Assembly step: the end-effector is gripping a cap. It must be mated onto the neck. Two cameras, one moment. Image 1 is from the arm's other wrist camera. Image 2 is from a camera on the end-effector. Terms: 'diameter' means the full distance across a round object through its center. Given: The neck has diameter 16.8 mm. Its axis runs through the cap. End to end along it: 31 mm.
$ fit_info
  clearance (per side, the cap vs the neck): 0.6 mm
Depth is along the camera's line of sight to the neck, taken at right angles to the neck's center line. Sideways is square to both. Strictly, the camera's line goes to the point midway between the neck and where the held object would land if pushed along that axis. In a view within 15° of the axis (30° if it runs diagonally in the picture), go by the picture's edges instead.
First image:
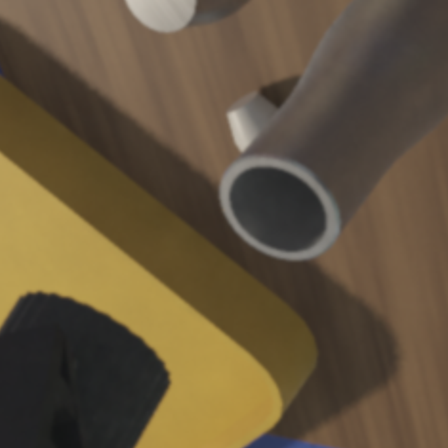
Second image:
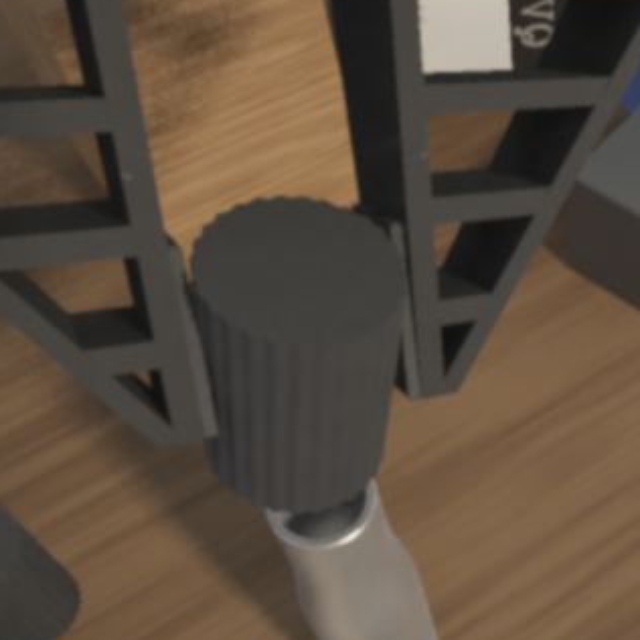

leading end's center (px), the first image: (92, 344)
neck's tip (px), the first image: (276, 210)
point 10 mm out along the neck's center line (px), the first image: (239, 256)
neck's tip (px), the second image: (321, 498)
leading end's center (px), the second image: (296, 442)
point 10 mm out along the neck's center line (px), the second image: (307, 467)
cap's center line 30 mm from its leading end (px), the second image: (301, 273)
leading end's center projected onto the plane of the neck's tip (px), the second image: (341, 545)
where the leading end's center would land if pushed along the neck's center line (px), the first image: (216, 199)

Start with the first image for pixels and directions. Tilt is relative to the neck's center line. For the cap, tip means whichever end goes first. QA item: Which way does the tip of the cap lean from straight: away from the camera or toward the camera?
The tip leans 11° toward the camera.

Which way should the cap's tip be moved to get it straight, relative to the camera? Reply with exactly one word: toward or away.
away

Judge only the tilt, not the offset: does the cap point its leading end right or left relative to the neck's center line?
left

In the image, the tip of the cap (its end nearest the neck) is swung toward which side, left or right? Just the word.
left

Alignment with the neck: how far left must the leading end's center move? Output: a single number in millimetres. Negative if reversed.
-7.1

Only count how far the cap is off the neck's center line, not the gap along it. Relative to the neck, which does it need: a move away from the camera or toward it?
toward

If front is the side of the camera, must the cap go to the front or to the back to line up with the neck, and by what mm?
To the front, 5.2 mm.
